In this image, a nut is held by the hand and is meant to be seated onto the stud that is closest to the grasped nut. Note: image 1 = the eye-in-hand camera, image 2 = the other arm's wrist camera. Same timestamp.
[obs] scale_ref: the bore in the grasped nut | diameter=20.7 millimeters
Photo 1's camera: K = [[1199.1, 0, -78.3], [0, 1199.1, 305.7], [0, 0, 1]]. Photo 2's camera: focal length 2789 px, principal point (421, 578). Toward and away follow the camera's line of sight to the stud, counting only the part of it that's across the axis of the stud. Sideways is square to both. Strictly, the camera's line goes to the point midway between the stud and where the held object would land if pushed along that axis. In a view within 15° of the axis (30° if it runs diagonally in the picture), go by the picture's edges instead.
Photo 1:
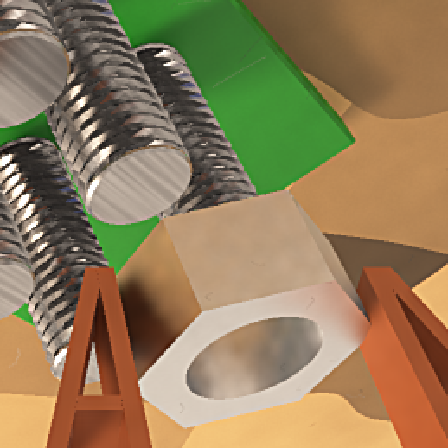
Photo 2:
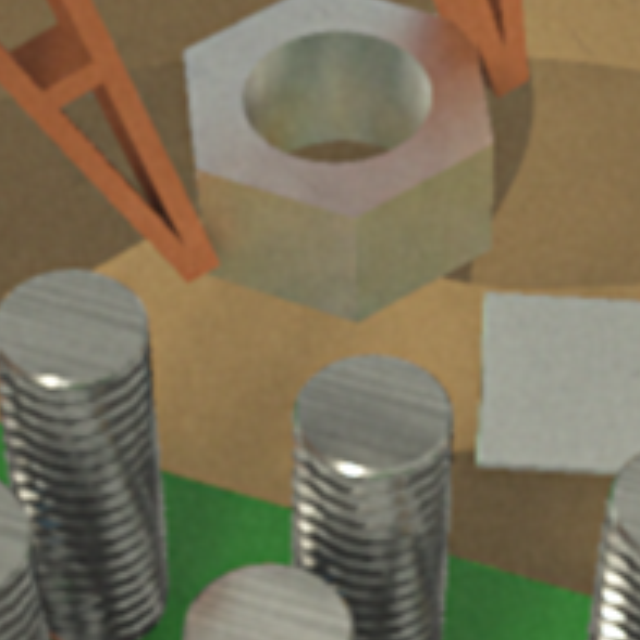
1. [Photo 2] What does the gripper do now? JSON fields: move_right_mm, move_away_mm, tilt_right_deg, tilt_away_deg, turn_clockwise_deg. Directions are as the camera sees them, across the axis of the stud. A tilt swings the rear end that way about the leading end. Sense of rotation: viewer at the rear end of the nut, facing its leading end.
{"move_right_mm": 4.3, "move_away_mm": -8.8, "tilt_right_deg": 2, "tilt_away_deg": 1, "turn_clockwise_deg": 0}
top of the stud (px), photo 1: (140, 189)
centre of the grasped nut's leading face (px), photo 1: (213, 269)
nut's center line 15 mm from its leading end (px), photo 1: (249, 348)
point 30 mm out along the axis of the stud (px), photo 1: (206, 328)
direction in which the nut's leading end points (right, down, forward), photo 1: [-0.21, -0.79, 0.58]
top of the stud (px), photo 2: (373, 411)
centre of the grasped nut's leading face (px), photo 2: (340, 204)
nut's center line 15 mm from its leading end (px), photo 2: (337, 109)
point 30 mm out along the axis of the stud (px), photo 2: (378, 235)
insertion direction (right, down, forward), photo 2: [-0.03, 0.60, 0.80]
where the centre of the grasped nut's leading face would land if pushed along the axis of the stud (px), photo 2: (339, 355)
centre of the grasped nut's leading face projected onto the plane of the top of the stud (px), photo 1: (154, 149)
